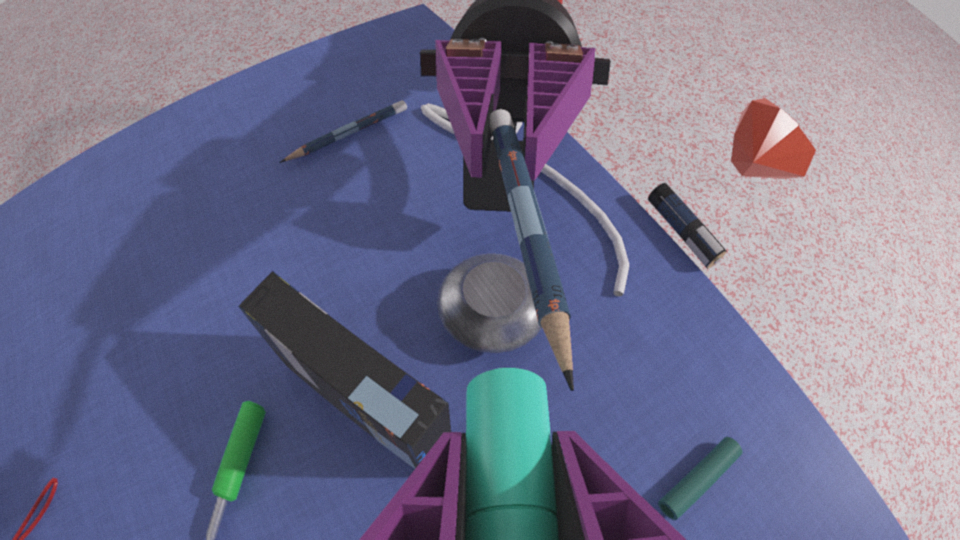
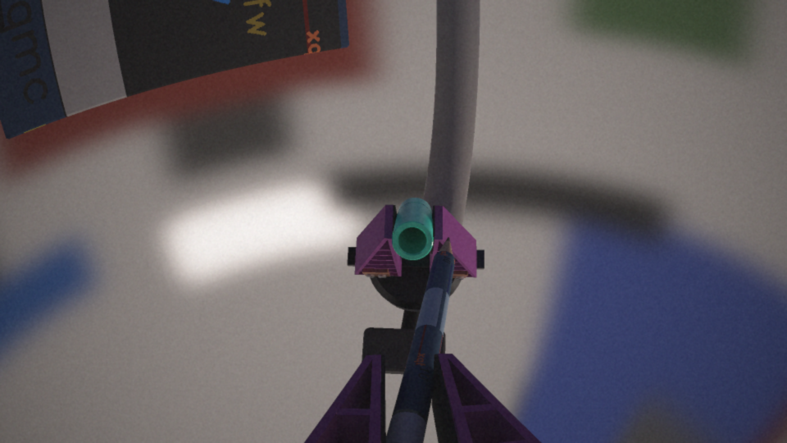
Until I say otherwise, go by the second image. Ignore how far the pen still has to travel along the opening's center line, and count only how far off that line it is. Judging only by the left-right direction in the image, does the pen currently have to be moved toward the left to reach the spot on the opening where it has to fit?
Yes

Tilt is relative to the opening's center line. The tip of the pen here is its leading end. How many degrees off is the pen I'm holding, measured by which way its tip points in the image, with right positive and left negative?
7.6°

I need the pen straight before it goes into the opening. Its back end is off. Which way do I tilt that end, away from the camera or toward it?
Toward the camera.

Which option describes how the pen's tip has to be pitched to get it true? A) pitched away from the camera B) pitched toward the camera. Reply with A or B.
A

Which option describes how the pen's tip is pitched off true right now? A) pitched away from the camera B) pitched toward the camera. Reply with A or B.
B

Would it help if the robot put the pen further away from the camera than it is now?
Yes

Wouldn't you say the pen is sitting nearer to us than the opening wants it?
Yes
